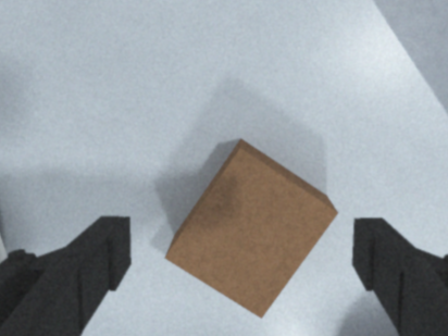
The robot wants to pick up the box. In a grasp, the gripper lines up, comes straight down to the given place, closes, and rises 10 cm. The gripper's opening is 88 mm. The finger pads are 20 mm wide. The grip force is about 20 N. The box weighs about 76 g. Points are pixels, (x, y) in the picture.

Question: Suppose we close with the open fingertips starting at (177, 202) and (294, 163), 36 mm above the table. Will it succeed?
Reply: No.
